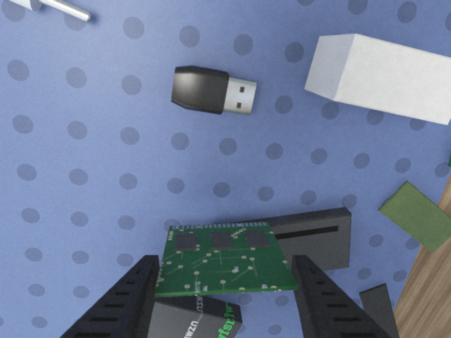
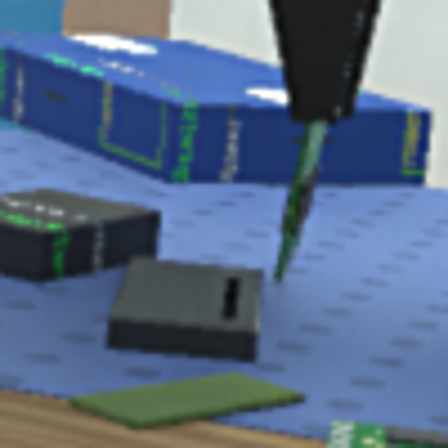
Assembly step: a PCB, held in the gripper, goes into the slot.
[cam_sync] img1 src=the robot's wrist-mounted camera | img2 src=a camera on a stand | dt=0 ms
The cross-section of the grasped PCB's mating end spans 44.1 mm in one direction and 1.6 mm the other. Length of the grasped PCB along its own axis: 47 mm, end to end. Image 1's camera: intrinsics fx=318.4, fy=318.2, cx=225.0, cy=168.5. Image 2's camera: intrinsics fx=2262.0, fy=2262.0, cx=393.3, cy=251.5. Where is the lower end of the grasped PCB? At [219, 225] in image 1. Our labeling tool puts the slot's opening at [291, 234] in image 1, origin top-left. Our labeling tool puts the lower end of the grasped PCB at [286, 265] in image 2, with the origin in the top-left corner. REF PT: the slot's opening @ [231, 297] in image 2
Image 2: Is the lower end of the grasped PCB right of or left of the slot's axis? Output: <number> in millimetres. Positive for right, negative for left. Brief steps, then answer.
Leading end at [286, 265], slot at [231, 297]
Gap along the axis ≈ 2.1 mm
Pushed straight in, it lands at [285, 274]
Its miss has a component of 51.7 px right
Scale that way ≈ 4.39 px/mm
Offset = 51.7 / 4.39 = 11.8 mm
Answer: 11.8
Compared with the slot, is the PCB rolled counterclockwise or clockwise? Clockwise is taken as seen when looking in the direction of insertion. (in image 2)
Clockwise
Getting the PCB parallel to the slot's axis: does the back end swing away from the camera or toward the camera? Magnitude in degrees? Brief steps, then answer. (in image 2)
If it were straight, the PCB would be seen about 79° from end-on
It's seen about 80° from end-on
Its back end leans 80 - 79 = 1° away from the camera, so its leading end points toward the camera
Answer: Toward, 1°
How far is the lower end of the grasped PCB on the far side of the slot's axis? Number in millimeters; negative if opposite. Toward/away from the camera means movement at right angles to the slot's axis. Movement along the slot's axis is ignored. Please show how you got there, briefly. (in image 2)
Image 2: leading end at [286, 265], slot at [231, 297]
Image 1: leading end at [219, 225], slot at [291, 234]
Let g be the gap along the axis, d the offset away from image 2's camera, and s the offset to the right in image 2
s ≈ 11.8 mm
In image 2 it looks 8.9 mm out along the axis: 0.98 g + 0.21 d = 8.9
In image 1 it looks -26.6 mm across the axis (right is positive): -0.93 d + 0.36 s = -26.6
Solving: g = 2.0 mm, d = 33.2 mm
Answer: 33.2
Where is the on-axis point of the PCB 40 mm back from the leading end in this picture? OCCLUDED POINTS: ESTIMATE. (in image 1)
[225, 278]
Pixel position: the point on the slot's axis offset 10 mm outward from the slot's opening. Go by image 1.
[297, 247]
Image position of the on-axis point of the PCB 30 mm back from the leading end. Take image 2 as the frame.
[312, 141]
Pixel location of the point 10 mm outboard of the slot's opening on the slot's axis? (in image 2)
[235, 253]
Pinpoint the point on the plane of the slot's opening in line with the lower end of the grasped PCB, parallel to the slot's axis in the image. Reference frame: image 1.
[219, 222]
